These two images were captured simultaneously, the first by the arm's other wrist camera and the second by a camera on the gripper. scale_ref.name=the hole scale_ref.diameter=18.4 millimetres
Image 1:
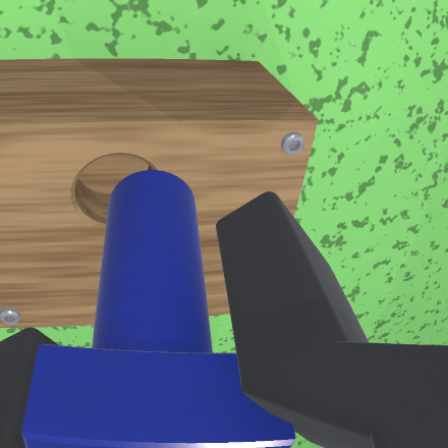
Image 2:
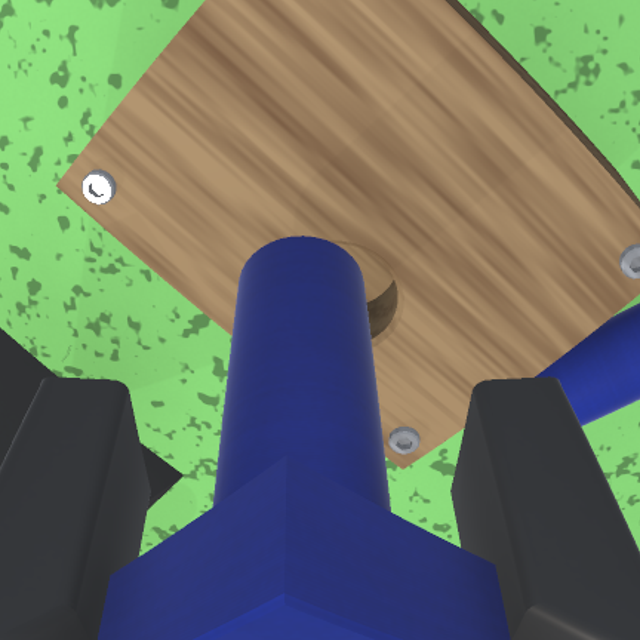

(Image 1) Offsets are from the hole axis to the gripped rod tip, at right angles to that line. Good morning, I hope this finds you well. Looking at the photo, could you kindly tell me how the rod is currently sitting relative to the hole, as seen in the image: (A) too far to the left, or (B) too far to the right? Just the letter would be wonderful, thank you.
B
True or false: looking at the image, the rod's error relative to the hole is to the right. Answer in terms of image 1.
True
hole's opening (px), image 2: (337,300)
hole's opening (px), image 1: (117,193)
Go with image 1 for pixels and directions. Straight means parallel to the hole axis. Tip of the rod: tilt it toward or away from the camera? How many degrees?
Toward, 2°
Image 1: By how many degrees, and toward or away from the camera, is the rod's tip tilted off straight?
2 degrees, away from the camera.
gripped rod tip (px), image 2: (301,289)
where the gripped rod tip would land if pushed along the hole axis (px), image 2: (305,272)
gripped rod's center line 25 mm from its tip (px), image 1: (152,292)
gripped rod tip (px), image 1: (152,206)
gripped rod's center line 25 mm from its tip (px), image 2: (301,414)
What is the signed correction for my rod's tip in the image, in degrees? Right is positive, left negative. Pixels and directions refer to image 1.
-9°
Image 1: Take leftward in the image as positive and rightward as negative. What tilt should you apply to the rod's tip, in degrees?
9°
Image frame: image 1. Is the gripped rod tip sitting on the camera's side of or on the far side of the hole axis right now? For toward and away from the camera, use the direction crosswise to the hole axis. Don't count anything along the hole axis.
far side
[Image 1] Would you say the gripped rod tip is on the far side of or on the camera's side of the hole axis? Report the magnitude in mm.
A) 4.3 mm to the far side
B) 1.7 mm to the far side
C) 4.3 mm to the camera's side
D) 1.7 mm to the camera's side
B
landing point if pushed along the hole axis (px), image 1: (148,192)
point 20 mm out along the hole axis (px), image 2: (324,378)
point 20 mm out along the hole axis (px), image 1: (129,254)
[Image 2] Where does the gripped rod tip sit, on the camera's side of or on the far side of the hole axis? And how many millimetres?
3.7 mm to the camera's side
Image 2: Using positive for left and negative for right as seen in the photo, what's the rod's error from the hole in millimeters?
+5.6 mm
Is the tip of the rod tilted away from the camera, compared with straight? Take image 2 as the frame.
No
